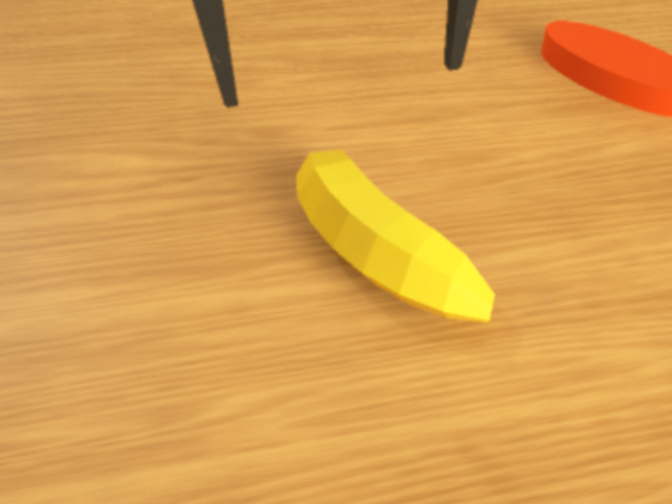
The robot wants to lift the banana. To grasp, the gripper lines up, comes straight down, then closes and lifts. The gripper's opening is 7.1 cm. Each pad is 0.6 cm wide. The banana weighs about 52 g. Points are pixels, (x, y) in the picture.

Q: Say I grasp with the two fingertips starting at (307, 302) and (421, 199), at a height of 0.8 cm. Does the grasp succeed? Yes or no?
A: Yes
